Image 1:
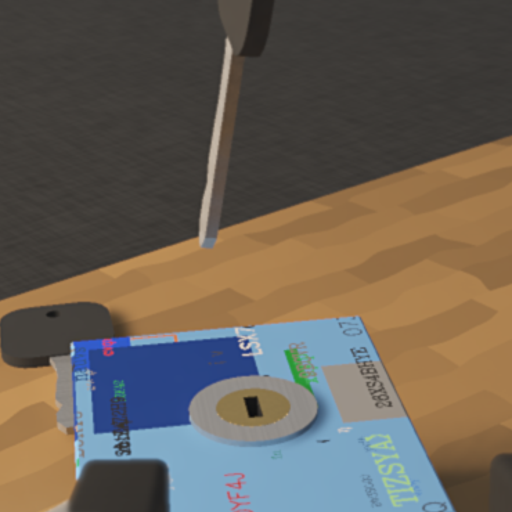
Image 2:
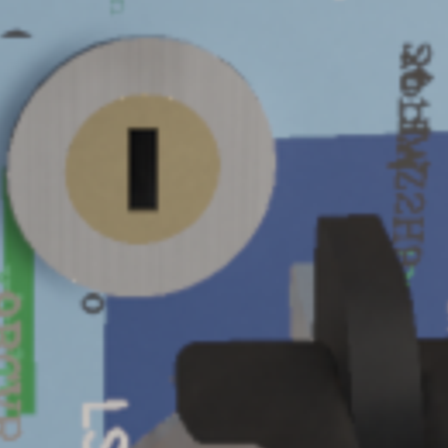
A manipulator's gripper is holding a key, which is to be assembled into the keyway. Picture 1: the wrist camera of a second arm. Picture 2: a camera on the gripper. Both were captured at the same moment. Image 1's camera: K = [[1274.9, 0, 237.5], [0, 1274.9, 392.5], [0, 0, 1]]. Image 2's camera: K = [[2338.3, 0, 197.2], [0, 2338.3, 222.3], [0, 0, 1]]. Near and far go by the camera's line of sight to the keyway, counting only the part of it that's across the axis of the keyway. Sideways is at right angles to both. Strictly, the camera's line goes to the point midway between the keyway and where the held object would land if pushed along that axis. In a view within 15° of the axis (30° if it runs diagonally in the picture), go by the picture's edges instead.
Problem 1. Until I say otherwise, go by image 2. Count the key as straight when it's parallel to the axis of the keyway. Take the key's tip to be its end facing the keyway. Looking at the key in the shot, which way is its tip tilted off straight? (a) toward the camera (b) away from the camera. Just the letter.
b
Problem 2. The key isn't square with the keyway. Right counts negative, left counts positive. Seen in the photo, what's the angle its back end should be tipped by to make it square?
-5°
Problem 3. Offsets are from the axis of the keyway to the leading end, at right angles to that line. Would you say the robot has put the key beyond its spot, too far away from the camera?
Yes
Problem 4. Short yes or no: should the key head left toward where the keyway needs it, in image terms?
Yes
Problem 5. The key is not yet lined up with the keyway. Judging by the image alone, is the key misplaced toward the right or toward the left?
Toward the right
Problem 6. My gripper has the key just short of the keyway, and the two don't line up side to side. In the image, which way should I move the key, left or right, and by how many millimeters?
Left, 5.5 mm
